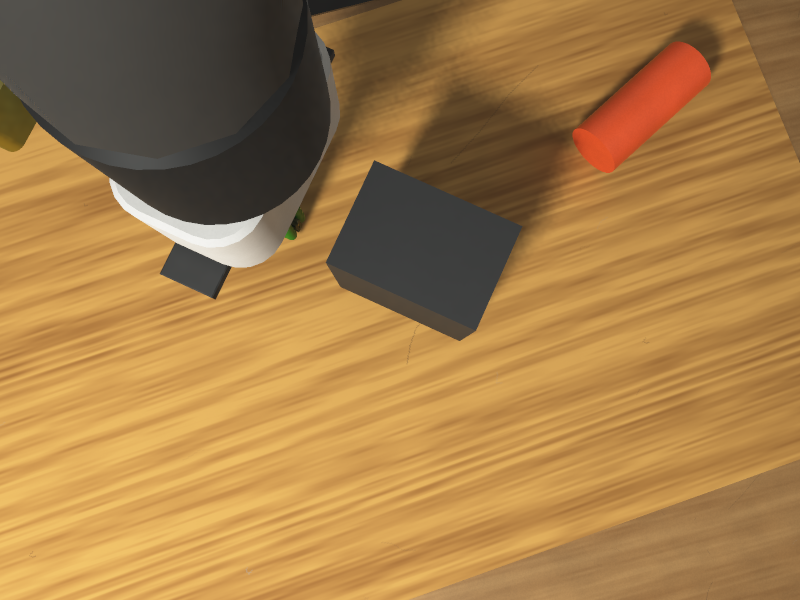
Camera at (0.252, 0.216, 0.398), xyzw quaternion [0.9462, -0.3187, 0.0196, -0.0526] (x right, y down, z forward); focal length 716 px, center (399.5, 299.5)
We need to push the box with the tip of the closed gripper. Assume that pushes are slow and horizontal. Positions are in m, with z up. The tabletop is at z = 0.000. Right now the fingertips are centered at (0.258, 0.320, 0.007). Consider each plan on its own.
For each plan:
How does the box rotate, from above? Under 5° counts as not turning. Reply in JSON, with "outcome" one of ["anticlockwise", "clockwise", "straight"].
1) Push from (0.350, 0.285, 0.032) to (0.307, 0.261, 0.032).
{"outcome": "straight"}
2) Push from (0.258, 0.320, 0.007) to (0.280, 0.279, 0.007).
{"outcome": "straight"}
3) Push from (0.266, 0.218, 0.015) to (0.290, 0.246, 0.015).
{"outcome": "straight"}
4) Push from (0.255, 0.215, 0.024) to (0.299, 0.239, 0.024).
{"outcome": "anticlockwise"}
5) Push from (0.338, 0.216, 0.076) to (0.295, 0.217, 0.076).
{"outcome": "clockwise"}
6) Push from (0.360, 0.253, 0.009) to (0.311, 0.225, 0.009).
{"outcome": "clockwise"}
